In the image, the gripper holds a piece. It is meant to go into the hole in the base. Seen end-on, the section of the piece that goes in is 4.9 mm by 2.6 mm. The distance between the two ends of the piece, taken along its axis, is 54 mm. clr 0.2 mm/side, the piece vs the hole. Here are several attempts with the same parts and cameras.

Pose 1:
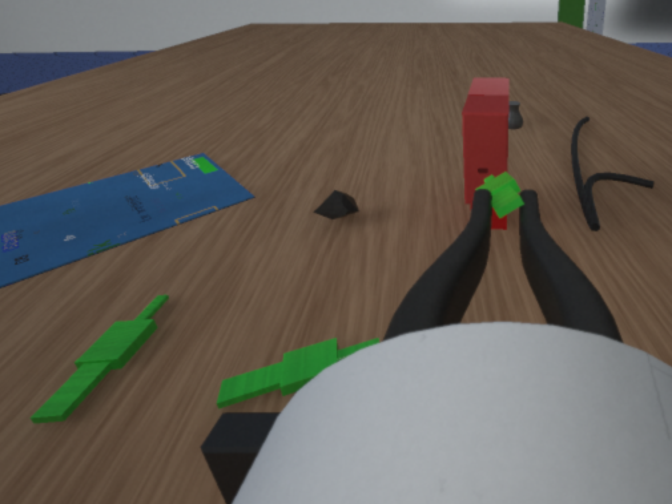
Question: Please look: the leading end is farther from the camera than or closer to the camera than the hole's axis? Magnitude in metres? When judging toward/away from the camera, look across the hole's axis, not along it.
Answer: Closer, 0.0009 m

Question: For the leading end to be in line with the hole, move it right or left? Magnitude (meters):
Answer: Left, 0.0033 m

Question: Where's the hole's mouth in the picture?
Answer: (483, 170)

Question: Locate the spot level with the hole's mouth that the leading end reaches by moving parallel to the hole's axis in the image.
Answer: (490, 169)

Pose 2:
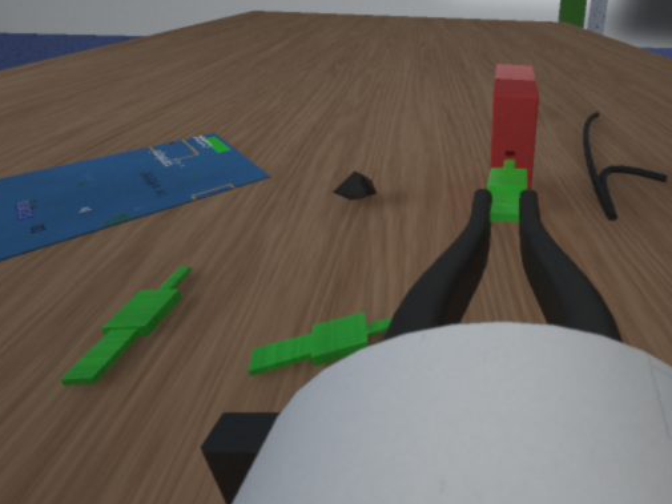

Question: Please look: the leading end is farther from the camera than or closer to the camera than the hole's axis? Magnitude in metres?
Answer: Closer, 0.0012 m

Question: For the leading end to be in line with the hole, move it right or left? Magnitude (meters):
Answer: Right, 0.0001 m

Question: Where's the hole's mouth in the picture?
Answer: (510, 153)

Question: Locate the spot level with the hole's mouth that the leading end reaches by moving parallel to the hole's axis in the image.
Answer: (510, 151)

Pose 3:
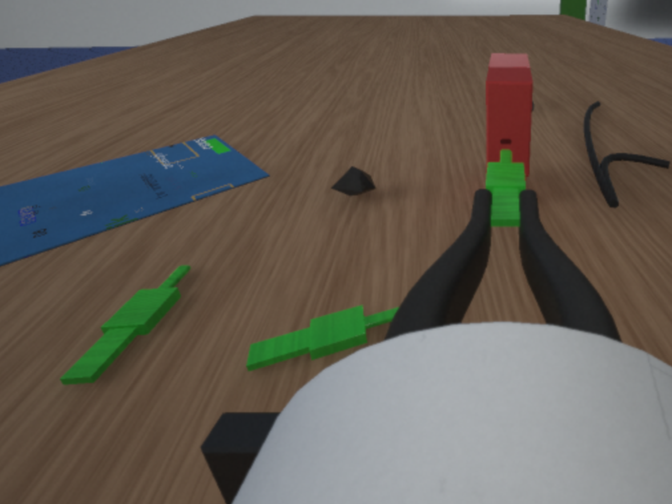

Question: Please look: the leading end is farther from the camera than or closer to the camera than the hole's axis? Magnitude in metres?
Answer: Farther, 0.0001 m

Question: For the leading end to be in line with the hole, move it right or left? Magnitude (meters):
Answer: 0.0000 m

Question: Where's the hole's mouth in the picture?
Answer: (505, 141)

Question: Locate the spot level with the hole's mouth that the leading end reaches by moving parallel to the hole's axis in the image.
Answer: (506, 141)

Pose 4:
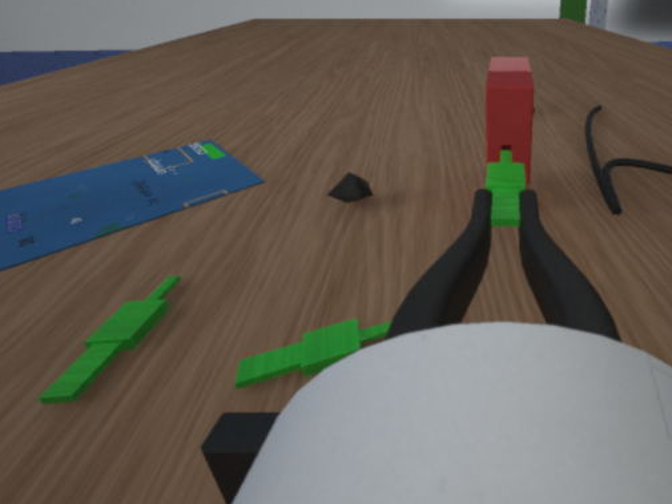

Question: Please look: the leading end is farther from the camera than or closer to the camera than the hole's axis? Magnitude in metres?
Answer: 0.0000 m

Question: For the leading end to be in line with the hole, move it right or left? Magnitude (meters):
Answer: 0.0000 m

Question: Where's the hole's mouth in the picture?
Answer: (506, 147)

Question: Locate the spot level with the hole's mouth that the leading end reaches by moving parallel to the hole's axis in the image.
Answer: (506, 147)

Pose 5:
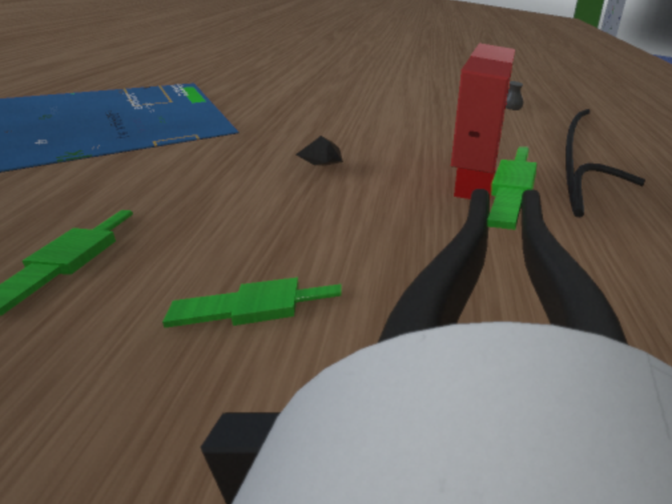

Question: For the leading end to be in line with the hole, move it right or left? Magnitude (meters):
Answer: Left, 0.0234 m

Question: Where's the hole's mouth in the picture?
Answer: (474, 134)

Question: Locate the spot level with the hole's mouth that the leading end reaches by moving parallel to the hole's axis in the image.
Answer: (524, 141)

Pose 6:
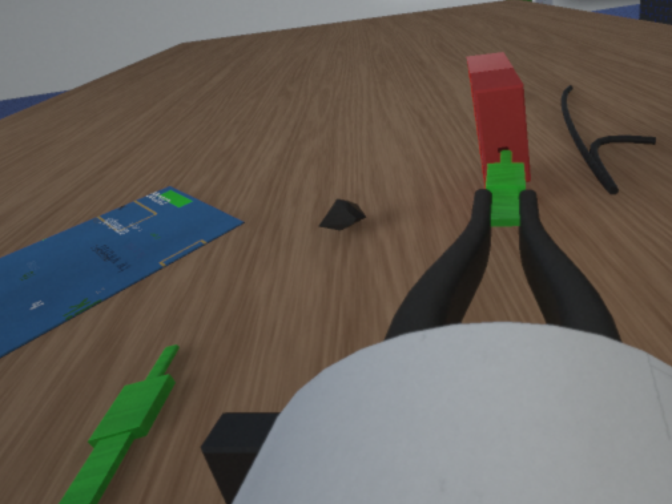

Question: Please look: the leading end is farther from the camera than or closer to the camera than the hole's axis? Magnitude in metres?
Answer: Farther, 0.0008 m

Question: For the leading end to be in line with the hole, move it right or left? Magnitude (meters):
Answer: Left, 0.0009 m

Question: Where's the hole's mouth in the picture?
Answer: (503, 149)

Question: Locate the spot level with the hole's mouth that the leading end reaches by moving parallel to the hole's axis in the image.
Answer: (505, 150)

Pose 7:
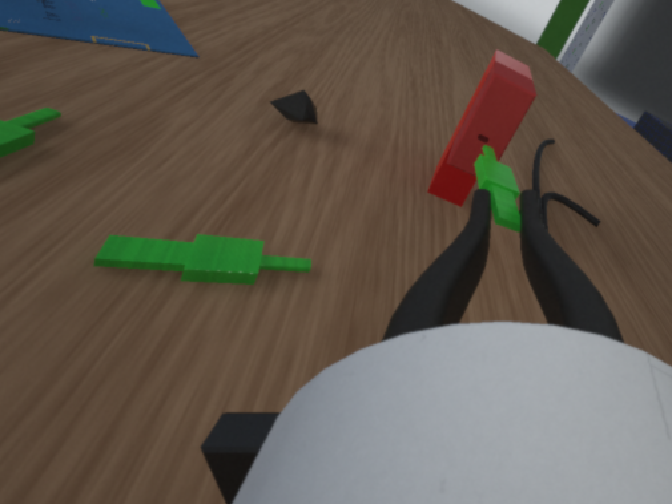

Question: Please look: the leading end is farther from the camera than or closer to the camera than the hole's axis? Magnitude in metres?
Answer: Farther, 0.0021 m

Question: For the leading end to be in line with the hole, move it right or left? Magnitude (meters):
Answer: Left, 0.0027 m

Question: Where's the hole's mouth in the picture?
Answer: (483, 138)

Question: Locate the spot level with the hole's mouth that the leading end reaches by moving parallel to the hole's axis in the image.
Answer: (488, 143)

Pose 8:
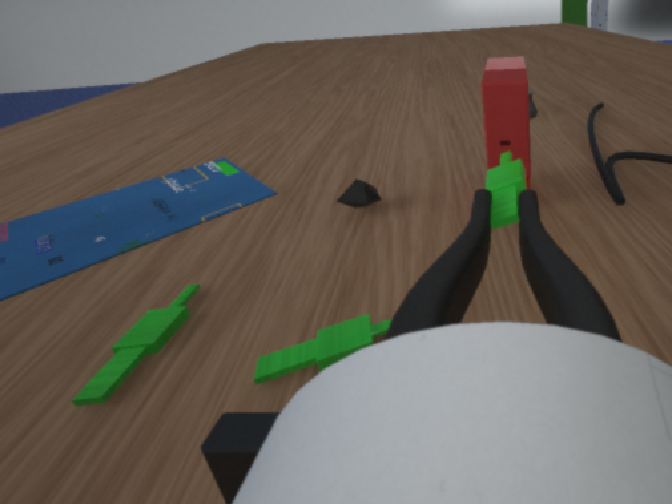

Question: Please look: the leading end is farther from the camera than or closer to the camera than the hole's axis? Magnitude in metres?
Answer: Farther, 0.0013 m

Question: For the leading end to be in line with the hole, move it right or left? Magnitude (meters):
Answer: Left, 0.0006 m

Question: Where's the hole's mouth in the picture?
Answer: (505, 143)

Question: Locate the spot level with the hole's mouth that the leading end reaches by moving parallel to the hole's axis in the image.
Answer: (506, 145)
